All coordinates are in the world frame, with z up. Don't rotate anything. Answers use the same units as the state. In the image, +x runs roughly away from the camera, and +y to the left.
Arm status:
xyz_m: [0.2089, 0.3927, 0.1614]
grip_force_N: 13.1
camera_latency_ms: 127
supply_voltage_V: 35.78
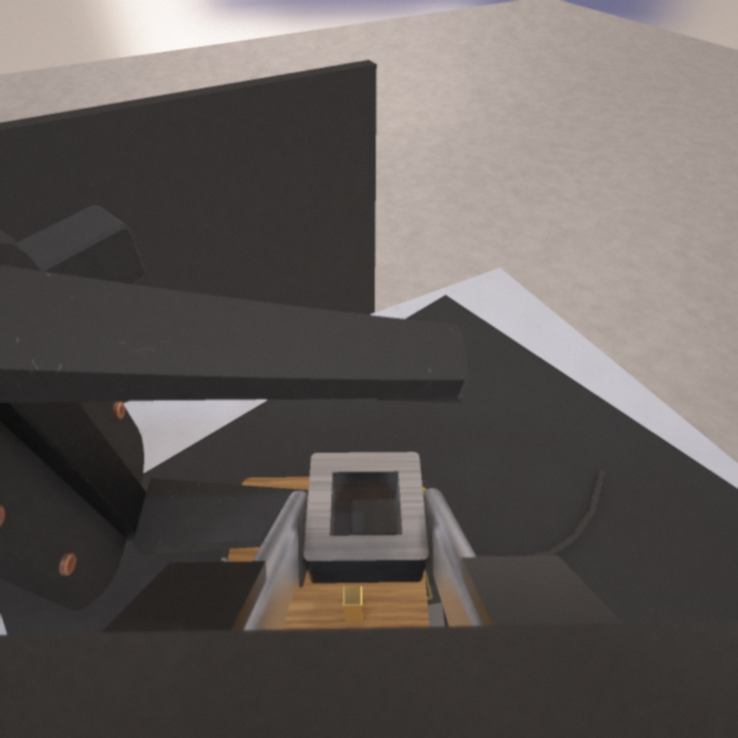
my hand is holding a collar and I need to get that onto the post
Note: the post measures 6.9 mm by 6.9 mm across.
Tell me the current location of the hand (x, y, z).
[0.2089, 0.3927, 0.1614]
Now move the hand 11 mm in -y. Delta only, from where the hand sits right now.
[0.0000, -0.0110, 0.0000]
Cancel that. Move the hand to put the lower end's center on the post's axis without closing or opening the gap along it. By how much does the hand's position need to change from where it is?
[0.0033, 0.0054, 0.0000]
